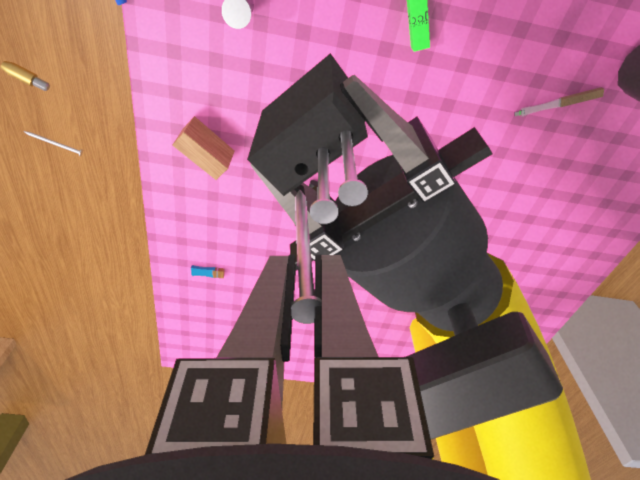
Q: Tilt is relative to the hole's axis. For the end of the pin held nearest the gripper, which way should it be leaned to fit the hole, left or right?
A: left

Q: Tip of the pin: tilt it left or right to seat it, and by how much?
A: Right by 3.9°

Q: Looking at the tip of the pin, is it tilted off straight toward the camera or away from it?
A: Away

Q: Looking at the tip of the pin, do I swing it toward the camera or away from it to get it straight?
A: Toward

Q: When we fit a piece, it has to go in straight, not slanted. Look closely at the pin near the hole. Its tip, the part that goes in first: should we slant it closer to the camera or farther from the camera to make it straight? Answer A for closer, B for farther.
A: A
